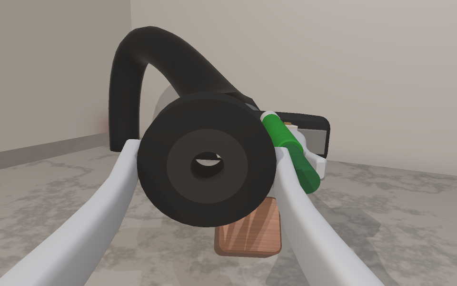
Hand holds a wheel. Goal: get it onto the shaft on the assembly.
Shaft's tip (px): x=307, y=182
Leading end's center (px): x=208, y=152
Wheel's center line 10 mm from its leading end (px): x=207, y=165
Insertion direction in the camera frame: [0.00, -0.26, 0.97]
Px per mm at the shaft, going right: 3.2
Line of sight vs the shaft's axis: 27°
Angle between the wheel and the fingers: 14°
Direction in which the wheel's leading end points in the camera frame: [-0.06, -0.32, 0.95]
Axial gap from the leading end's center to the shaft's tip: 0.0017 m
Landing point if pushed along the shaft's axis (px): x=208, y=150
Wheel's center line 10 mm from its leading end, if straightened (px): x=205, y=162
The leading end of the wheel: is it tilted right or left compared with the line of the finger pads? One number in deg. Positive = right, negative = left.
0
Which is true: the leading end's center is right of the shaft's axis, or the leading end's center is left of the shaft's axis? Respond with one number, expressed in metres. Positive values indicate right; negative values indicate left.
-0.0277
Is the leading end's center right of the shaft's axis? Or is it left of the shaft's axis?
Left
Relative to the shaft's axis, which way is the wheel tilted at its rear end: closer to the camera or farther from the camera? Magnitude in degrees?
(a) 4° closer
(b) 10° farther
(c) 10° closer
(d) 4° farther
d
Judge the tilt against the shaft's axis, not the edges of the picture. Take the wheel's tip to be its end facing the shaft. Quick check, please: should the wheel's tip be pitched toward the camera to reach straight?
No
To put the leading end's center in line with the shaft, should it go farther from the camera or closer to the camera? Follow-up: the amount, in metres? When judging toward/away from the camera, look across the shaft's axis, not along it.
0.0181 m farther
